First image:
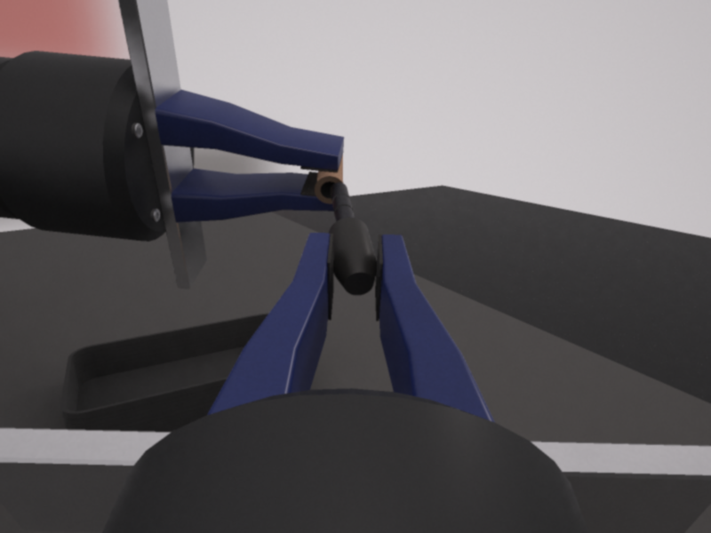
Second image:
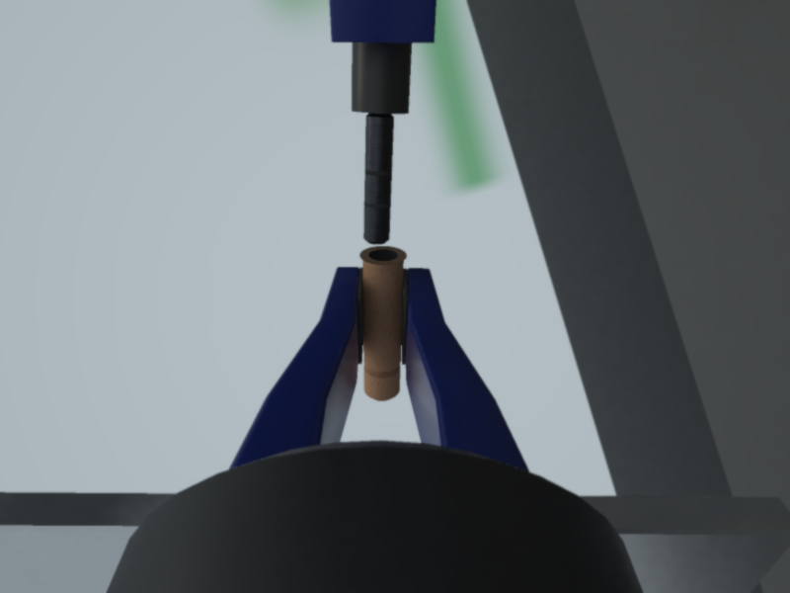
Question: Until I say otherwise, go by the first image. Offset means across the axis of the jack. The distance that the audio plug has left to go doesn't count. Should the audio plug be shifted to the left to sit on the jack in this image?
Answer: Yes

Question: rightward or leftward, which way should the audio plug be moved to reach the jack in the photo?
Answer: leftward

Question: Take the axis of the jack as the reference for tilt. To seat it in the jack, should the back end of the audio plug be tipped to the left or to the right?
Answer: left

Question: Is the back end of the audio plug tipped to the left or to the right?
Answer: right

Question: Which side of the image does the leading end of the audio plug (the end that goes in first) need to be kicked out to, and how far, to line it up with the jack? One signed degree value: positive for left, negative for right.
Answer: -6°

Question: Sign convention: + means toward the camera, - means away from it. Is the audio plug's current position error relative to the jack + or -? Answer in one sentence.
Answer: The error is +.

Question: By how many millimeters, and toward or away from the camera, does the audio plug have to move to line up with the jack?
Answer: 2 mm away from the camera.

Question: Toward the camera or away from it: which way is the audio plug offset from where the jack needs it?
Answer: Toward
